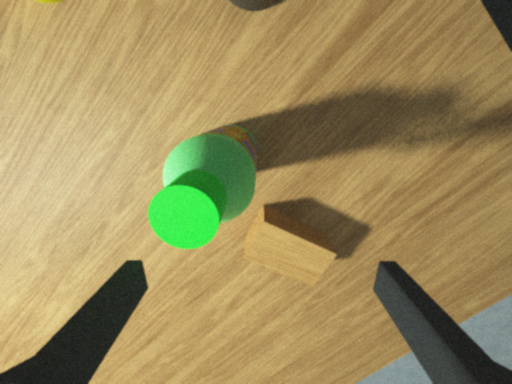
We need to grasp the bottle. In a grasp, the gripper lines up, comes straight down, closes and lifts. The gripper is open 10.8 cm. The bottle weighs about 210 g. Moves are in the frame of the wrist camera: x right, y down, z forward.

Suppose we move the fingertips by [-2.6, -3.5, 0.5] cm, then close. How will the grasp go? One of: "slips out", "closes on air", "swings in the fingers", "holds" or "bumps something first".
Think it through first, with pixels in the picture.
Open fingertips: [99, 200] and [317, 200]
Their height above the table: 13.4 cm
Way in: clear.
The fingers overlap it by 2.3 cm from their tips.
Width at the pads: 2.8 cm
Once gripped, the pads press on it head-on.
Weight: about 210 g
Center of mass: [221, 165], 0.2 cm horizontally from the middle of where it's gripped
The pads can hold that.
Answer: holds

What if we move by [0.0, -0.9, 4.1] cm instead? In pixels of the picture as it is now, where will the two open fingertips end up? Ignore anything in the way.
[177, 237] and [341, 238]

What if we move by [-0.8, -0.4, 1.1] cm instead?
[141, 258] and [349, 259]

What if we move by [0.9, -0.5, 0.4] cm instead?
[167, 262] and [389, 262]

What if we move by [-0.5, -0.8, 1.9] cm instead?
[153, 247] and [346, 247]

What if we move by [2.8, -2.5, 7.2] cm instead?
[225, 209] and [361, 209]

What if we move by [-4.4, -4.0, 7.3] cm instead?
[136, 191] and [270, 191]

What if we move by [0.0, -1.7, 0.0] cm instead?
[145, 239] and [375, 240]
